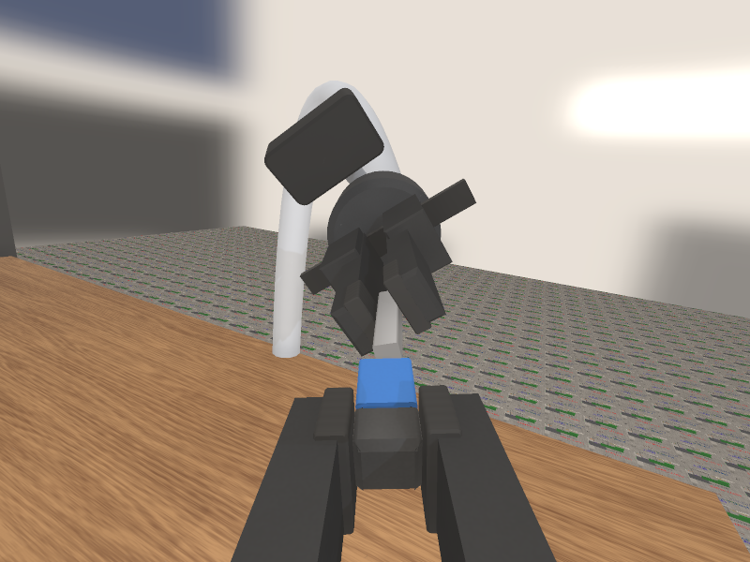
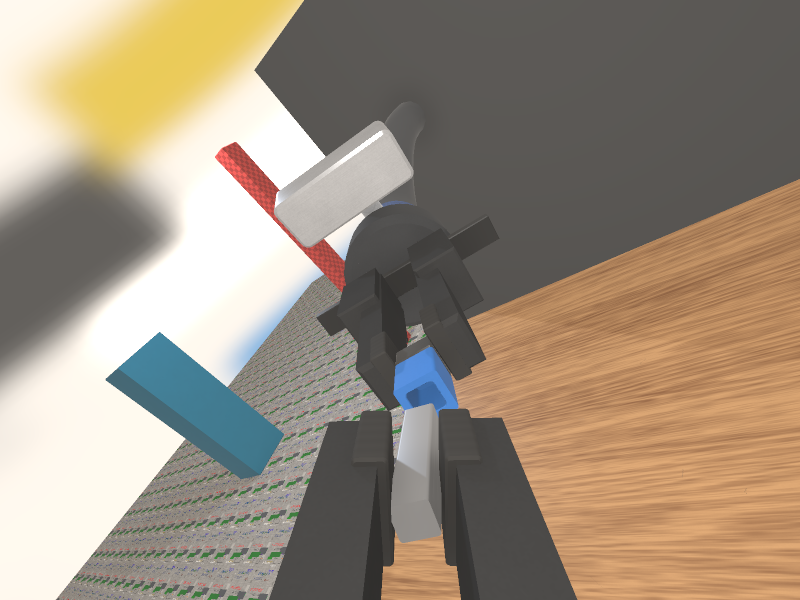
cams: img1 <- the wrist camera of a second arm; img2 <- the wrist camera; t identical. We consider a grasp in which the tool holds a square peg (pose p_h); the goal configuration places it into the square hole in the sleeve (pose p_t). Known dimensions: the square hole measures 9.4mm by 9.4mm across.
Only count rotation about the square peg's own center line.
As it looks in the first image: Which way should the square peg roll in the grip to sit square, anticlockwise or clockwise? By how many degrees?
anticlockwise, 18°

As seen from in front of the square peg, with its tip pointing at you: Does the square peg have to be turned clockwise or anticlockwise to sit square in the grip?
anticlockwise

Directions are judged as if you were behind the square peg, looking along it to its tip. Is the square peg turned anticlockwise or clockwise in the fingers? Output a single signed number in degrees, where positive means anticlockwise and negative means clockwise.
18

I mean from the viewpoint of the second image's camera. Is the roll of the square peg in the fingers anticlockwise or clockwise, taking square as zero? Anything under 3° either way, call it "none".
anticlockwise

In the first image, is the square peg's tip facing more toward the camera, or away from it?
toward
